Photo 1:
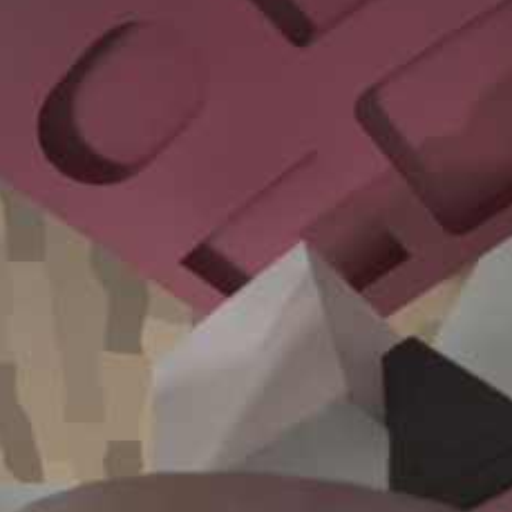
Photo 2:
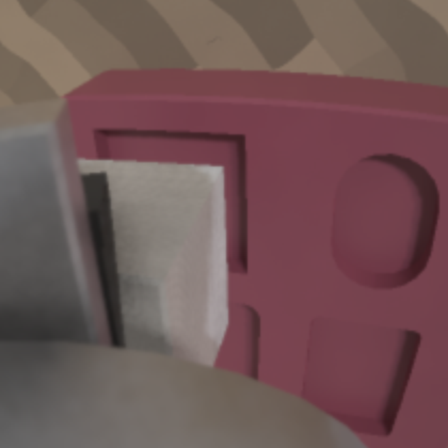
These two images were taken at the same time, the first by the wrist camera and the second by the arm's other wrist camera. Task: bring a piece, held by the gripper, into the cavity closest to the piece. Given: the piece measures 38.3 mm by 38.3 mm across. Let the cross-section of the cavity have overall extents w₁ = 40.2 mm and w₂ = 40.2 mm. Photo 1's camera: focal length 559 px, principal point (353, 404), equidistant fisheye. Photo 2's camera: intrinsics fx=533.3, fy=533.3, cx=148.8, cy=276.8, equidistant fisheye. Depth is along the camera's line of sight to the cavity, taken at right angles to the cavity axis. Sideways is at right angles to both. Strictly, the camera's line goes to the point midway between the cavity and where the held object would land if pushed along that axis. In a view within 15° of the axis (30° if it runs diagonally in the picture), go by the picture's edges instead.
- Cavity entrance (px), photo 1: (299, 257)
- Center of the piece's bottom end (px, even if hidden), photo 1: (288, 353)
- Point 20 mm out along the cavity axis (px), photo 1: (314, 314)
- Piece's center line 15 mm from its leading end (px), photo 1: (300, 410)
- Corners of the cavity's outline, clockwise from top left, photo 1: (177, 262), (314, 149), (411, 256), (289, 341)
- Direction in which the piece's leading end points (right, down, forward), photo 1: [-0.23, -0.76, 0.62]
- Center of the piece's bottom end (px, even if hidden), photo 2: (138, 241)
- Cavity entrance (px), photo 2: (172, 202)
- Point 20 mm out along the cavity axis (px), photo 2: (143, 242)
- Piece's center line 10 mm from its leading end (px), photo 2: (121, 269)
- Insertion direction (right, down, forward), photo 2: [0.37, -0.57, 0.73]
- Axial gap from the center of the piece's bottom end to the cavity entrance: 29 mm
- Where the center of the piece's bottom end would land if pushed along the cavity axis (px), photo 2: (182, 181)
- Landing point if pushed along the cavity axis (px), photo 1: (270, 264)

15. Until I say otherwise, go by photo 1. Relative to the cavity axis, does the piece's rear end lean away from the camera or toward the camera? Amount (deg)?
Toward, 2.4 degrees

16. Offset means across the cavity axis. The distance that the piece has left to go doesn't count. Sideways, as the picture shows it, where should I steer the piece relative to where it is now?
Further right
